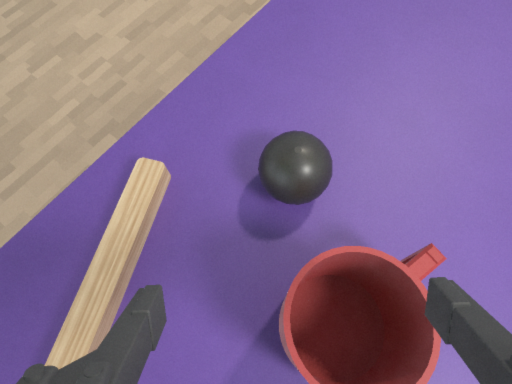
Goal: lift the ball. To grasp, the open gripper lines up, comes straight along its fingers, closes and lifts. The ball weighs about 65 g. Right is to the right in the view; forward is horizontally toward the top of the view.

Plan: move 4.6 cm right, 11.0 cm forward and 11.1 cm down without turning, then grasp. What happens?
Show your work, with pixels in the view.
Open fingertips: (275, 168) and (399, 164)
Their height above the table: 3.6 cm
Way in: a finger hits the ball at (275, 178).
Answer: A finger hits the ball on the way in.

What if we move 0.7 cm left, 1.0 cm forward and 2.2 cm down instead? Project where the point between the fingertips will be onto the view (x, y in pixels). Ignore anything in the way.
(274, 279)

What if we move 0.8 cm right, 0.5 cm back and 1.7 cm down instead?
(312, 316)
